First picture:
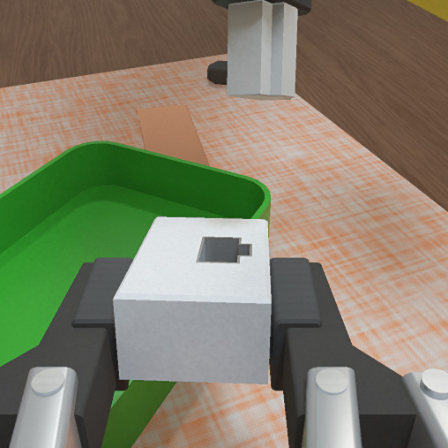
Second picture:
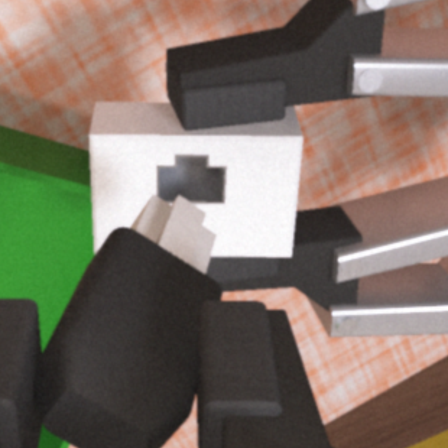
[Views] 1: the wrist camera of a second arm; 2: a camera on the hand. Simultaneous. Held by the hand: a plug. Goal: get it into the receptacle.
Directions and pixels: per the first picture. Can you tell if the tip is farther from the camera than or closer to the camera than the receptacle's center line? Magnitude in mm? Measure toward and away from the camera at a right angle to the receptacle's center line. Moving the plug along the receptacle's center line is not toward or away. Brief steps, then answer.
The first picture: tip at [260, 98], receptacle at [220, 249]
The second picture: tip at [174, 228], receptacle at [191, 184]
Let g be the gap along the axis, d the offset away from the first picture's camera, and s the offset to the right in the first picture
s ≈ 7.1 mm
In the first picture it looks 26.9 mm out along the axis: 0.92 g + 0.39 d - 0.01 s = 26.9
In the second picture it looks -2.8 mm across the axis (right is positive): -1.0 d + 0.02 s = -2.8
Solving: g = 28.1 mm, d = 2.9 mm
Answer: 2.9 mm farther
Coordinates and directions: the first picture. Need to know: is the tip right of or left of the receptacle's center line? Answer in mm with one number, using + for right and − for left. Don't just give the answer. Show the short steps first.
Tip at [260, 98], receptacle at [220, 249]
Gap along the axis ≈ 28.0 mm
Pushed straight in, it lands at [256, 244]
Its miss has a component of 36.4 px right
Scale that way ≈ 5.14 px/mm
Offset = 36.4 / 5.14 = 7.1 mm
Answer: 7.1
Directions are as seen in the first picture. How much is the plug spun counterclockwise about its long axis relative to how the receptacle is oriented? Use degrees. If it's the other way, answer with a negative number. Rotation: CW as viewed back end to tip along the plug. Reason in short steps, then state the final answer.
Across its tip, its midline runs from [239, 98] to [282, 97]
Matched to the receptacle, that would run from [235, 97] to [285, 98]
So it's rolled about 31° clockwise
Answer: -31
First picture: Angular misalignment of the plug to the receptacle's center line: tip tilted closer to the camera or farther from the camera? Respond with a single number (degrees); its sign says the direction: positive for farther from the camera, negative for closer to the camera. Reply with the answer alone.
-11
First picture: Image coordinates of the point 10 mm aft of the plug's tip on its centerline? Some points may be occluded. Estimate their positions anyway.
[261, 39]
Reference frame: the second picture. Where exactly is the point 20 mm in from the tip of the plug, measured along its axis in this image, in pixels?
[145, 301]
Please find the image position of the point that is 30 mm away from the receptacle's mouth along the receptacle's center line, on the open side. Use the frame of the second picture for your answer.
[194, 274]
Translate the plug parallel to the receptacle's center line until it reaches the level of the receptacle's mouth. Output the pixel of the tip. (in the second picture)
[174, 149]
